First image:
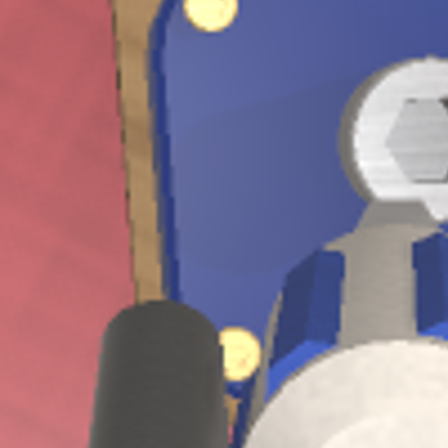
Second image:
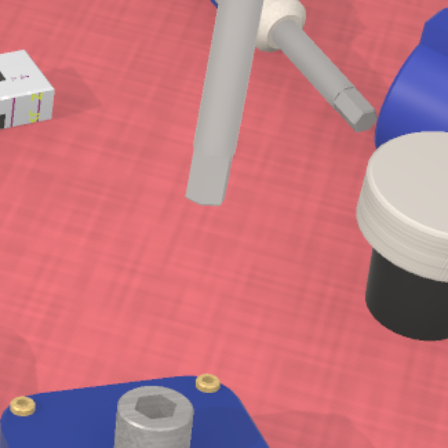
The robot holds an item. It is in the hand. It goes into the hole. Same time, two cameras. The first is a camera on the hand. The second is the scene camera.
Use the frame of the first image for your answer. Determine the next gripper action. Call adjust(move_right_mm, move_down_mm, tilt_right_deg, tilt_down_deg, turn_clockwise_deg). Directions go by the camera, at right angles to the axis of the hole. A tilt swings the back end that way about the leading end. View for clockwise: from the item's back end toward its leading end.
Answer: adjust(8.2, -7.8, 7, -7, -2)
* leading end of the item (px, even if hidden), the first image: (397, 243)
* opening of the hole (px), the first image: (432, 140)
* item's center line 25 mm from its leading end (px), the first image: (398, 302)
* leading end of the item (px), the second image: (204, 199)
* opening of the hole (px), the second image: (155, 406)
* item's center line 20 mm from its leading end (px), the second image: (223, 96)
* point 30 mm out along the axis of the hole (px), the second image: (168, 273)
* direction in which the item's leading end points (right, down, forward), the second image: [-0.14, 0.91, 0.40]
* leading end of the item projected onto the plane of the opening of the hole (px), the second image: (185, 380)
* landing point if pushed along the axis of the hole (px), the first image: (341, 230)
